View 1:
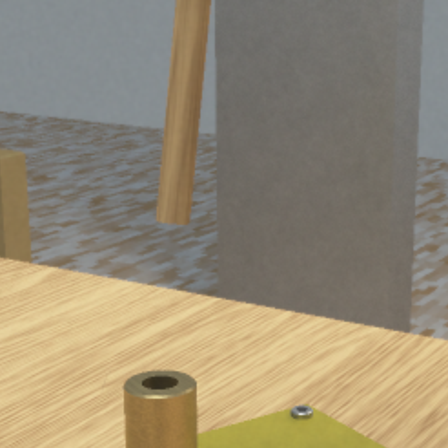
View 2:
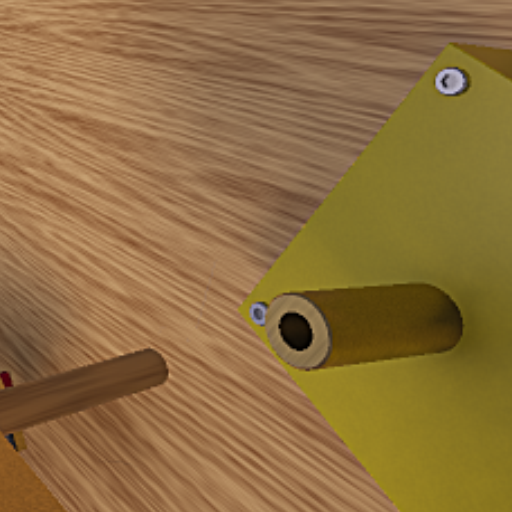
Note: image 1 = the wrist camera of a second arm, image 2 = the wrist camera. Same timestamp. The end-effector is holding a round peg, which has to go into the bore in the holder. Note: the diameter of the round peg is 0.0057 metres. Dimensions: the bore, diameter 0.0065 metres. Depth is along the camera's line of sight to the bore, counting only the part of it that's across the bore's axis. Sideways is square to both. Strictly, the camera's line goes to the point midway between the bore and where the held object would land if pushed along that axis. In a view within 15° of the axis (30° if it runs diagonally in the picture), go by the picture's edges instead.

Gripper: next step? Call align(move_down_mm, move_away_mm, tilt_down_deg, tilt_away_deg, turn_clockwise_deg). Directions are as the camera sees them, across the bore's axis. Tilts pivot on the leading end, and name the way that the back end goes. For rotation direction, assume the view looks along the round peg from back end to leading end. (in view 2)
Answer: align(-3.0, -2.9, -6, 7, 0)

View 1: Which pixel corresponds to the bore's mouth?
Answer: (160, 382)

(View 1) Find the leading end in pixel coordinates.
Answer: (172, 221)

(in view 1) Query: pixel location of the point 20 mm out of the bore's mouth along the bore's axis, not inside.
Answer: (157, 274)

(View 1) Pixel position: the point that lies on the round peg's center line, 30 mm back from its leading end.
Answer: (189, 39)

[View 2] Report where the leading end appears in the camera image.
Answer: (153, 366)

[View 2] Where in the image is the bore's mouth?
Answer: (295, 331)

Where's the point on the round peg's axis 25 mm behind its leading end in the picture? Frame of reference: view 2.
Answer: (35, 402)

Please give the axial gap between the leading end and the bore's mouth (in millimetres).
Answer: 30 mm

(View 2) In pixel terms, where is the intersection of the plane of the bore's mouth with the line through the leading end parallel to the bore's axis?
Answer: (286, 350)

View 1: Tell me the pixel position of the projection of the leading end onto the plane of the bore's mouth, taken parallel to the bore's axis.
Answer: (176, 388)

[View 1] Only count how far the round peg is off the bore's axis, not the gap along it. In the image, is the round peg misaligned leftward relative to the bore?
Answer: No

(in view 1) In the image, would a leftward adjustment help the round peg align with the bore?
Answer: Yes

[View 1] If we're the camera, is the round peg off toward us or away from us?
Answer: toward us

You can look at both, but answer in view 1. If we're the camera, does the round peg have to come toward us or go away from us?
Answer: away from us
